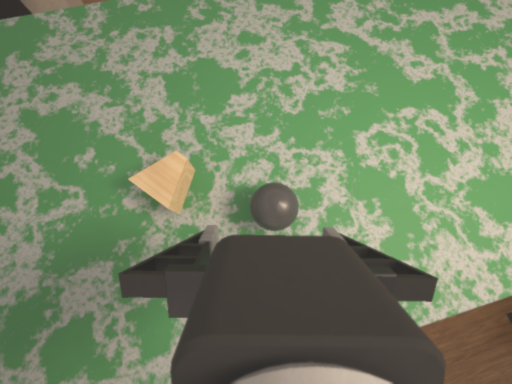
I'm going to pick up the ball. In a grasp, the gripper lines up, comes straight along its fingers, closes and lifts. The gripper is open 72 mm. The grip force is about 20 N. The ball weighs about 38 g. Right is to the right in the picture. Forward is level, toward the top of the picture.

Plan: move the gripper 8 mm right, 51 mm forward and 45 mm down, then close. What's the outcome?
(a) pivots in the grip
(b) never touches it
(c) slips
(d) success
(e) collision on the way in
c

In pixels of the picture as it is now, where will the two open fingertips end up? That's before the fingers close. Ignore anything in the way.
[237, 184] and [311, 185]
